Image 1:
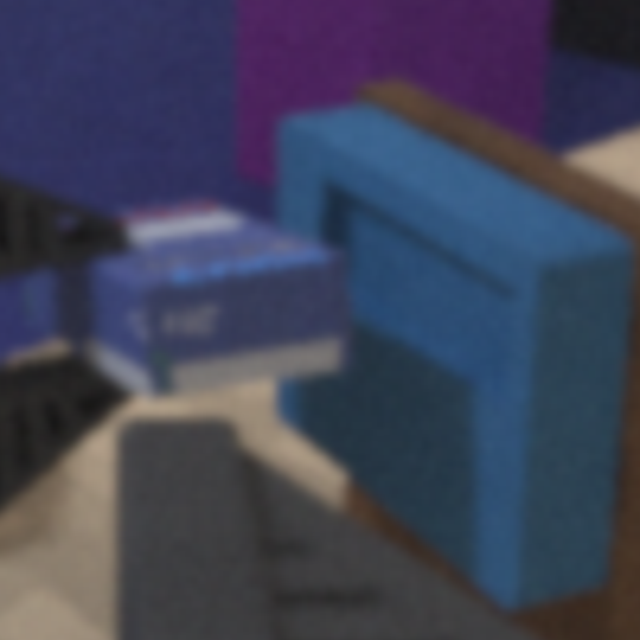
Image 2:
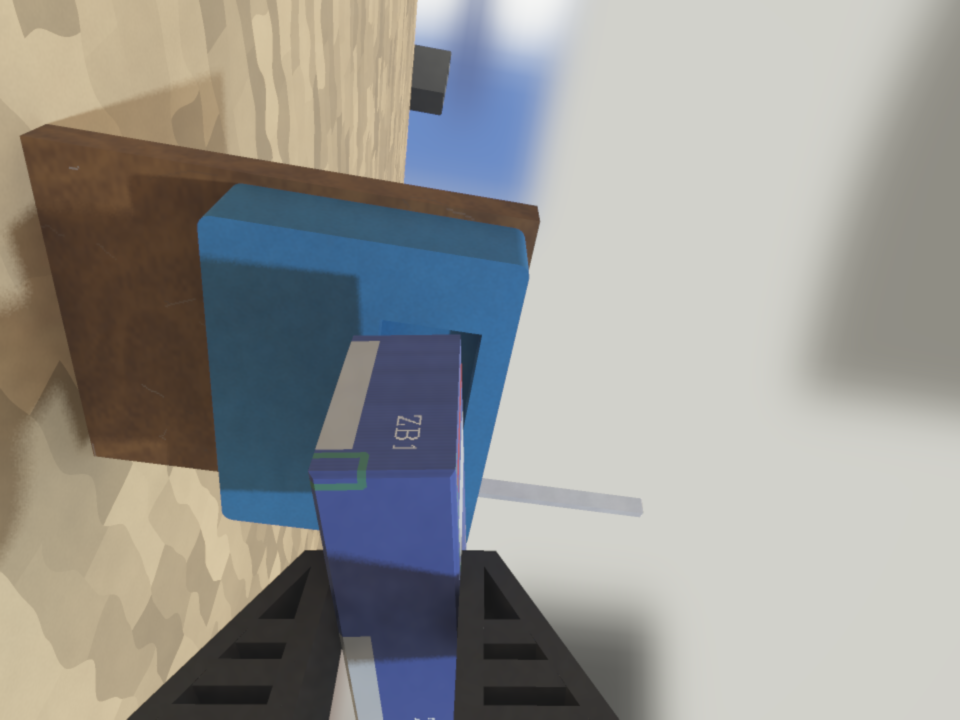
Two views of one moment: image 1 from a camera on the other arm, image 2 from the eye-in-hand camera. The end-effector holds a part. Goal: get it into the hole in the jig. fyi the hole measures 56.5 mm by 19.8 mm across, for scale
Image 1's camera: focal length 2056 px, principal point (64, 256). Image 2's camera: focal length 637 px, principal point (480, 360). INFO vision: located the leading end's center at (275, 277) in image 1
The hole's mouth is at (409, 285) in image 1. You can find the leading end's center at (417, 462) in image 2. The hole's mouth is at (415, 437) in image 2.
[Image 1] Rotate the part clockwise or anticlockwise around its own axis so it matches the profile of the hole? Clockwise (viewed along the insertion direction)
Clockwise

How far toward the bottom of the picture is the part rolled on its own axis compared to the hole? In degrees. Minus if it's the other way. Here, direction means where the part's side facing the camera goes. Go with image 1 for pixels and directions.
-10

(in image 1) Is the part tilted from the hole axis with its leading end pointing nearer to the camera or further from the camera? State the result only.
Nearer

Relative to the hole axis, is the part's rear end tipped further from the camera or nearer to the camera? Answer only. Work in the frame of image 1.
Further

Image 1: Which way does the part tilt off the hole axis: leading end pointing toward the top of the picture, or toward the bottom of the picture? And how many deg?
2° down

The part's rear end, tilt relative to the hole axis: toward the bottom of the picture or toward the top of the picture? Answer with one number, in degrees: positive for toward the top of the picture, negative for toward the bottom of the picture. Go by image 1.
2

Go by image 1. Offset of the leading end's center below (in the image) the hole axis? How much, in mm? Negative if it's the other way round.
-5.4

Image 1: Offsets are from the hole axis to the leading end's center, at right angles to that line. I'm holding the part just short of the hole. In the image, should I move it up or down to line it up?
down

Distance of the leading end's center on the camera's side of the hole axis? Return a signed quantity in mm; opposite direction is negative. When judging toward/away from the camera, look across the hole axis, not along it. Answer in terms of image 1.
-9.0

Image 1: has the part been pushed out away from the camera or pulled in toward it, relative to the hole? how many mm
pushed out away from the camera, 9.0 mm
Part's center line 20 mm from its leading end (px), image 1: (161, 295)
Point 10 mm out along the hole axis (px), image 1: (355, 296)
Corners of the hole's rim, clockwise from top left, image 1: (322, 175), (514, 289), (507, 410), (319, 282)
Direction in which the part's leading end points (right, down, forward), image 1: [0.94, -0.14, 0.31]
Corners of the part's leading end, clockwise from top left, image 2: (358, 337), (456, 336), (463, 562), (385, 563)
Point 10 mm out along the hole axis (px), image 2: (410, 470)
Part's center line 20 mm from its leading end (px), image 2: (407, 546)
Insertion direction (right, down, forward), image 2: [0.01, -0.56, 0.83]
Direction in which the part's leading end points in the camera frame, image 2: [-0.01, -0.51, 0.86]
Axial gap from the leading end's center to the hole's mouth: 18.6 mm
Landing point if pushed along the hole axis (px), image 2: (425, 400)
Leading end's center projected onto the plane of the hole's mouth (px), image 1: (375, 258)
